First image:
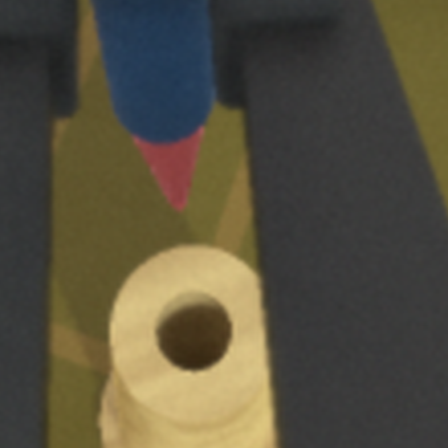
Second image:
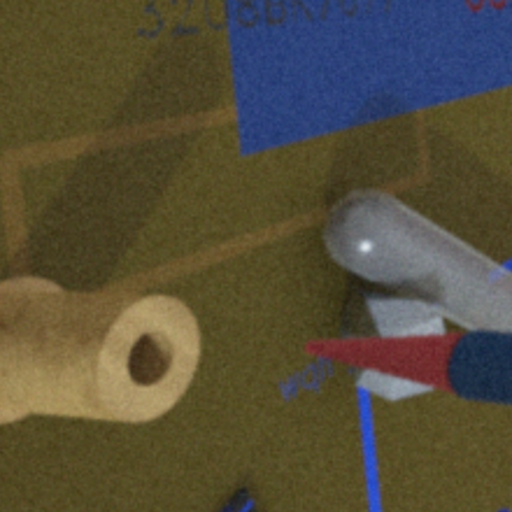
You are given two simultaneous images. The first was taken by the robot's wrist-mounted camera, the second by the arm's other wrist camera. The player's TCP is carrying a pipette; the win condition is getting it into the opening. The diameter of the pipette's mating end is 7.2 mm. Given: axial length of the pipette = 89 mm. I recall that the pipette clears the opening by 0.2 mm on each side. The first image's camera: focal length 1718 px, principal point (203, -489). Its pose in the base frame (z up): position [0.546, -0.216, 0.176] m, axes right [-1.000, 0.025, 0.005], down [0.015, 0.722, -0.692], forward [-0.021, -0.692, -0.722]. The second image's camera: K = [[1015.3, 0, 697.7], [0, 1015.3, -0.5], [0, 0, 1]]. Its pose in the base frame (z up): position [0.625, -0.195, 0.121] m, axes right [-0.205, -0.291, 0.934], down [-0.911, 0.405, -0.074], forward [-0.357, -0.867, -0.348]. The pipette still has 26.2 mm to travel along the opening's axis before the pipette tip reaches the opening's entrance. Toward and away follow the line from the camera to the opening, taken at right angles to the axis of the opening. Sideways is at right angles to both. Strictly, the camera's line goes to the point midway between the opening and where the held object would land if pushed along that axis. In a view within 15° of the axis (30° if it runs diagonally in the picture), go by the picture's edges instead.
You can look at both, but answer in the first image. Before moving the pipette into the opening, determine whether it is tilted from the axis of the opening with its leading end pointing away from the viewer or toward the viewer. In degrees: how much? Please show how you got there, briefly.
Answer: If it were straight, the pipette would be seen about 22° from end-on
It's seen about 17° from end-on
Its tail end leans 22 - 17 = 5° toward the viewer, so its leading end points away from the viewer
Answer: away, 5 degrees
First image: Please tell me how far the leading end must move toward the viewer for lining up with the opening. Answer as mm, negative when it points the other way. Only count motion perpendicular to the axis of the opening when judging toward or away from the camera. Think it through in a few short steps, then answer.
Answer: The first image: leading end at (178, 201), opening at (193, 330)
The second image: leading end at (308, 347), opening at (151, 357)
Let g be the gap along the axis, d the offset away from the first image's camera, and s the offset to the right in the first image
s ≈ -1.3 mm
In the first image it looks 10.4 mm out along the axis: 0.31 g + 0.95 d + 0.01 s = 10.4
In the second image it looks 18.2 mm out along the axis: 0.67 g + 0.53 d + 0.52 s = 18.2
Solving: g = 26.3 mm, d = 2.4 mm
Answer: 2.4
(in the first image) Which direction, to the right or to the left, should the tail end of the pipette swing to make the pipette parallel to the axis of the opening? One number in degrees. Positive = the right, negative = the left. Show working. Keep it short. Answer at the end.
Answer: Leading end at (178, 201)
30 mm back along its center line: (161, 77)
If it were straight, that would be at (176, 43)
The difference has a component of 15.1 px to the left
At about 13.22 px/mm, that's 15.1 / 13.22 = 1.1 mm
Its tail end leans asin(1.1 / 30) = 2° that way, so its leading end points to the right
Answer: 2
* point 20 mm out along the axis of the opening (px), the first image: (193, 254)
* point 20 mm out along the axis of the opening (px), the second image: (264, 365)
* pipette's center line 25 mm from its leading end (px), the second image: (459, 362)
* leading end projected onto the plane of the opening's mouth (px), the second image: (159, 338)
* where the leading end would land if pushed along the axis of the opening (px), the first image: (180, 306)
